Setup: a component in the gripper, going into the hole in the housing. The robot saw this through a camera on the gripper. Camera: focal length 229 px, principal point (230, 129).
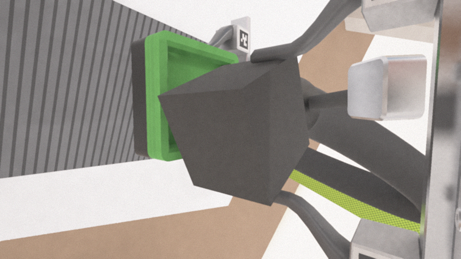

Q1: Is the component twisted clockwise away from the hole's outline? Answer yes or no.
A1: No

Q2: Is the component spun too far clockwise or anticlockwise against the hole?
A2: anticlockwise

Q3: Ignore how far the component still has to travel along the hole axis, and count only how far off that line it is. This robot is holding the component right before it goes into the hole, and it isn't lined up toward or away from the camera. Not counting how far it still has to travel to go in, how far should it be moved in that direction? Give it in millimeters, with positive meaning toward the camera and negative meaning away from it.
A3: -8.2 mm

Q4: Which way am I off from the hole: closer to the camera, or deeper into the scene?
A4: Closer to the camera.

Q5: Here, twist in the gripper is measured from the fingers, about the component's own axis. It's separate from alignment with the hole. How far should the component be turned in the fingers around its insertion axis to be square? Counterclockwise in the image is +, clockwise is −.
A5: -24.3°

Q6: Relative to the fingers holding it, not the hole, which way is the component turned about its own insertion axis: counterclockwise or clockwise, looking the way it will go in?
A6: Counterclockwise

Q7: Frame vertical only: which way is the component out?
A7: Toward the bottom
